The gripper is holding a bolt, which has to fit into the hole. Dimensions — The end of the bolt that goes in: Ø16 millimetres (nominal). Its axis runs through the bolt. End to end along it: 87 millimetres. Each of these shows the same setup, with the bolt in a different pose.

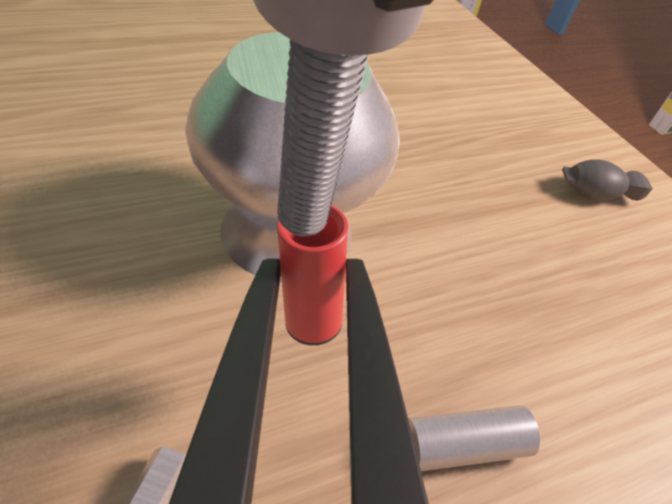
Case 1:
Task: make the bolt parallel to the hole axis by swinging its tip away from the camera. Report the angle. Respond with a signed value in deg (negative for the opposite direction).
-14.9
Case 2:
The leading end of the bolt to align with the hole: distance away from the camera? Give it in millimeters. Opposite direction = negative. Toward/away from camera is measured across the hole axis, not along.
+4.3
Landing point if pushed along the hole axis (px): (303, 234)
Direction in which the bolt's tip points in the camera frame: [-0.14, 0.46, 0.88]

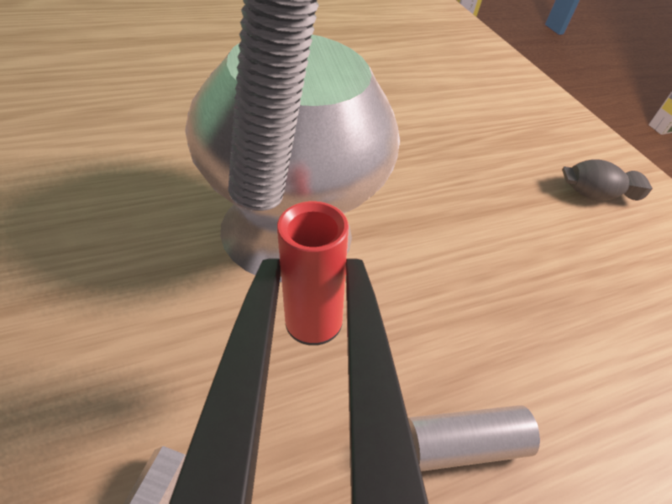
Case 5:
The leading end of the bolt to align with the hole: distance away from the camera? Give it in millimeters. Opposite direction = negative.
+5.7
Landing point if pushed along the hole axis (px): (261, 240)
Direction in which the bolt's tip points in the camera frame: [-0.21, 0.67, 0.71]

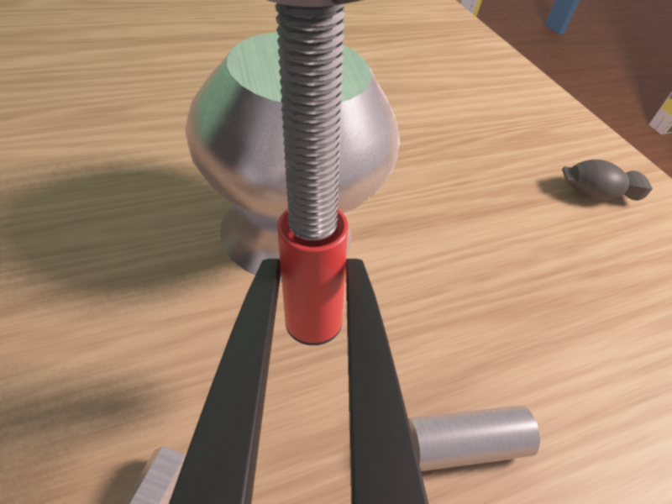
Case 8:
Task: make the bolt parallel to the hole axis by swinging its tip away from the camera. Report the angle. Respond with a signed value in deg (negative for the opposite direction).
0.0
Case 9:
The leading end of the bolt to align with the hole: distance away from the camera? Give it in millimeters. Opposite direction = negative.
0.0
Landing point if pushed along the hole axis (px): (312, 224)
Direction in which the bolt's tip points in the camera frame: [-0.03, 0.67, 0.74]

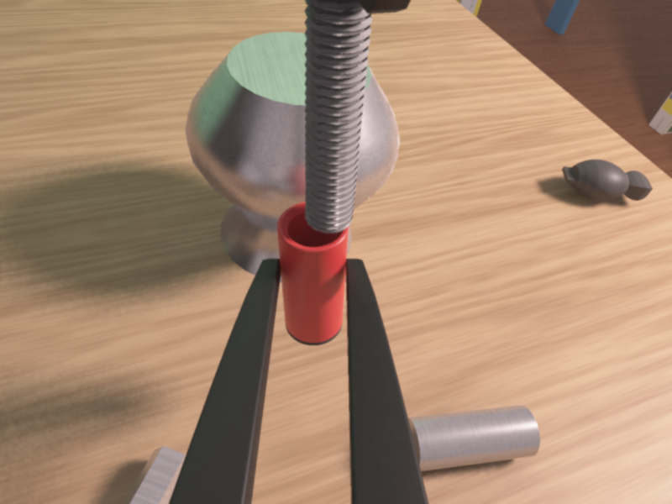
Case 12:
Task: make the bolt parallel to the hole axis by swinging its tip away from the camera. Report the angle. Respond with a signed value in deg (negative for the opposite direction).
-0.2
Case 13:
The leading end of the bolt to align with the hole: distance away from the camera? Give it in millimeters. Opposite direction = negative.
-2.7
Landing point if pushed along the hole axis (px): (328, 218)
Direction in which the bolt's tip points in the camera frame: [-0.05, 0.67, 0.74]

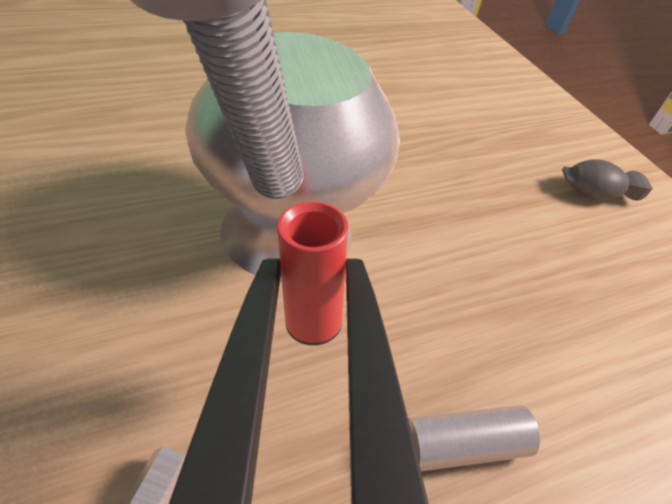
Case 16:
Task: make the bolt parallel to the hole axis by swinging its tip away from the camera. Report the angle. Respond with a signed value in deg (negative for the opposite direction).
-20.7
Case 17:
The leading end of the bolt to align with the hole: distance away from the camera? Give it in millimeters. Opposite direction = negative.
-3.2
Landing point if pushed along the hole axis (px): (281, 218)
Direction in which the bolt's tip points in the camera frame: [0.05, 0.36, 0.93]

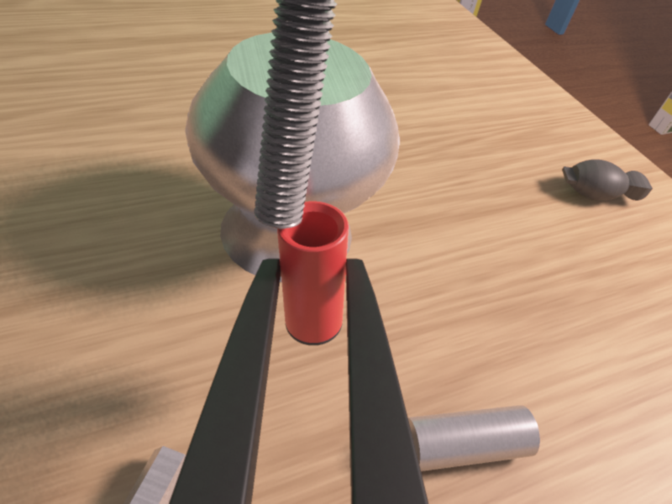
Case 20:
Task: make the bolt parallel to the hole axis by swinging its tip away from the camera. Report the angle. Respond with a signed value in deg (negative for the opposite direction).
+12.4
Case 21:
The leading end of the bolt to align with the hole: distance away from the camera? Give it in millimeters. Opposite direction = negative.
-2.2
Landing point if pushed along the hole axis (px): (278, 221)
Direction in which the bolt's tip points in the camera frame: [-0.18, 0.81, 0.56]

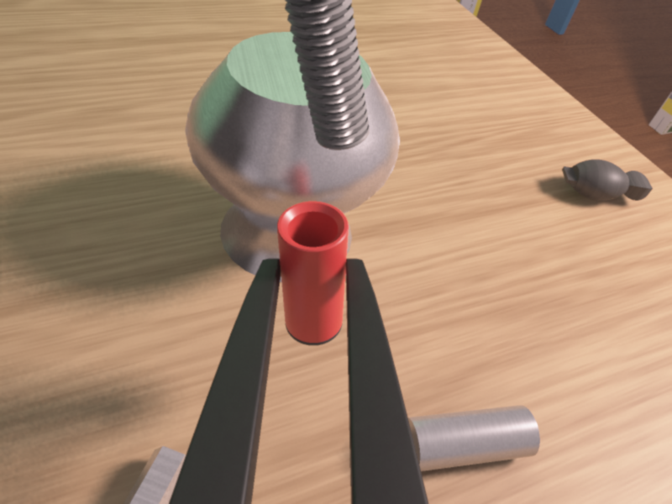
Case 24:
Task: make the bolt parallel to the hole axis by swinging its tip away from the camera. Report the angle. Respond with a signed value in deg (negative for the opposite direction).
-0.3
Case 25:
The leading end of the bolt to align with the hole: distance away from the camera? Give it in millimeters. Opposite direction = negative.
-5.4
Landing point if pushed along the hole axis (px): (339, 213)
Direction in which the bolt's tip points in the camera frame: [0.17, 0.66, 0.73]

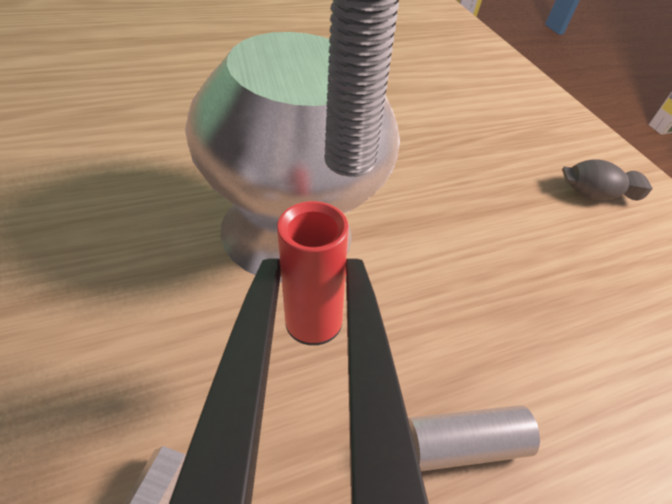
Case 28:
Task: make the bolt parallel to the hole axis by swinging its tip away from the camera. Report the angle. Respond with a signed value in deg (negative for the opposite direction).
-2.7
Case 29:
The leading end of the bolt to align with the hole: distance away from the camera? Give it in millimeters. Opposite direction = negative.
-5.5
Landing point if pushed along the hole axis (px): (346, 213)
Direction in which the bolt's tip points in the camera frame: [-0.05, 0.64, 0.77]
